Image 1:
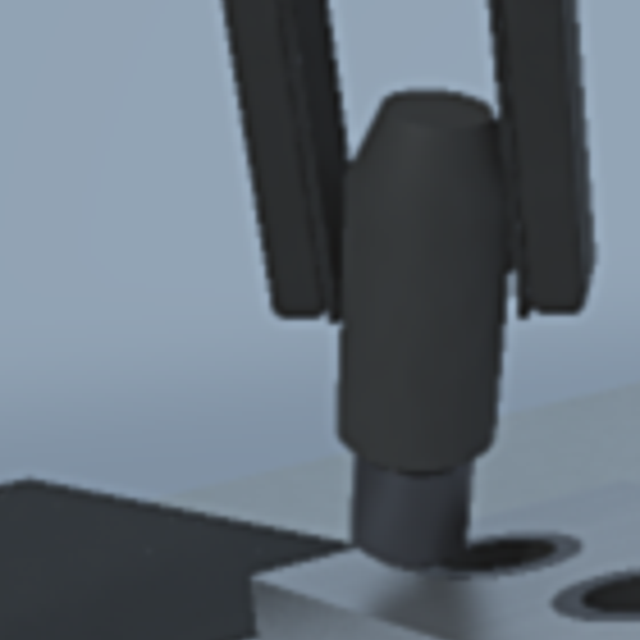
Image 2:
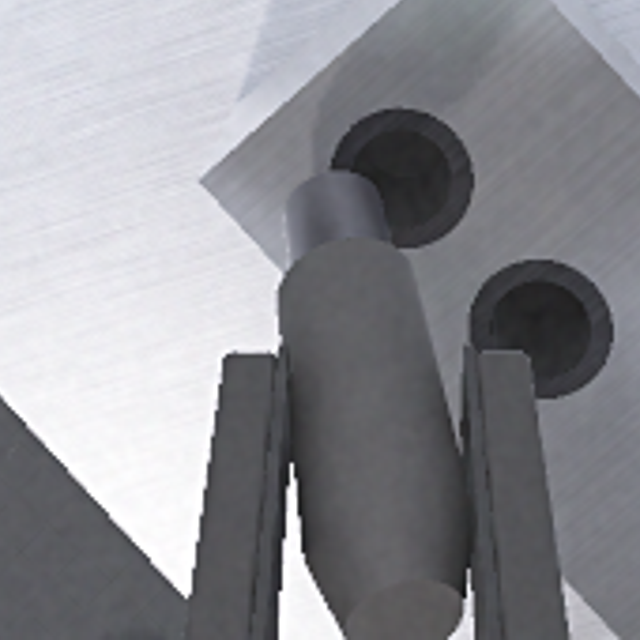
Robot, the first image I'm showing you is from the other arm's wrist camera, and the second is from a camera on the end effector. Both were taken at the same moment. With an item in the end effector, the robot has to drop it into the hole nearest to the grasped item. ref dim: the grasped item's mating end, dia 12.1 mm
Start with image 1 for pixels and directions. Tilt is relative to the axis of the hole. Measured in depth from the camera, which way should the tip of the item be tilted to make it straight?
Toward the camera

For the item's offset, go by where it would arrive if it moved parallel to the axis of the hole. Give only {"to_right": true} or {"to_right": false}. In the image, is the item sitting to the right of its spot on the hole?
{"to_right": false}

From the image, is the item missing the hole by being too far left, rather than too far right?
Yes

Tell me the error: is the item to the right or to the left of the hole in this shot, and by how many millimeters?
To the left, 8.9 millimeters

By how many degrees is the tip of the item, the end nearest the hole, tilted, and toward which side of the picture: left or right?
9° to the left
